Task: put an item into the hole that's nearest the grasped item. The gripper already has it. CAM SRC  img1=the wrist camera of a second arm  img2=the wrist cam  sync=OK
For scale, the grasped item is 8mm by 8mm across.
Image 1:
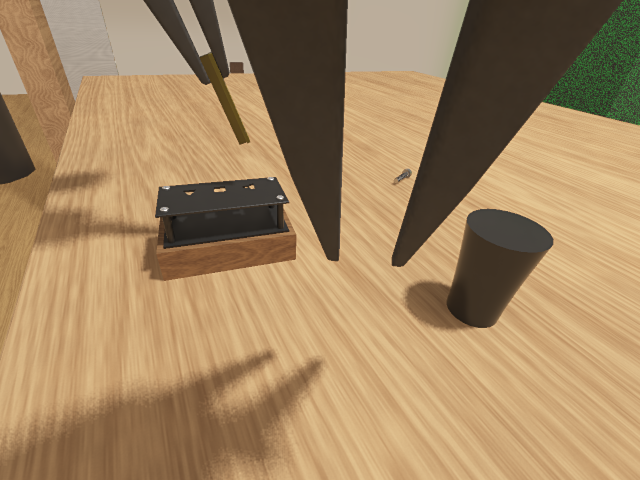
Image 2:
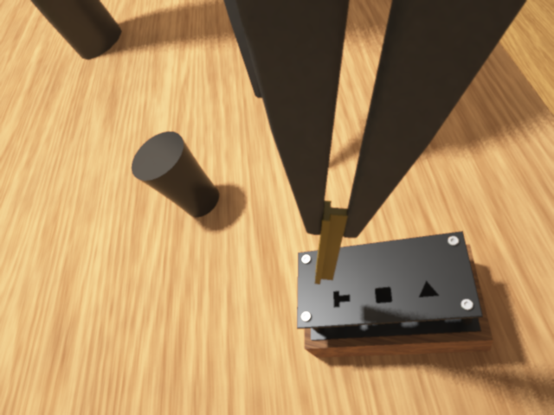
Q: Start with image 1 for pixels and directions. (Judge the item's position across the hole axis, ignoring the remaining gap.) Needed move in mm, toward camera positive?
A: 1 mm
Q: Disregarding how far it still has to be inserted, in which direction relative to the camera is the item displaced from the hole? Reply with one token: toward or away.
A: away
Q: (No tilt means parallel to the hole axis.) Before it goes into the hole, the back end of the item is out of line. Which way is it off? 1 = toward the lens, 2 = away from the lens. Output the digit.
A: 1
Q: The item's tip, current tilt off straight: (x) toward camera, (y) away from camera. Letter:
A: y
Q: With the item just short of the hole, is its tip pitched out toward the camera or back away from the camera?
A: Back away from the camera
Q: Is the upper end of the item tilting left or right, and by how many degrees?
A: Left, 19 degrees
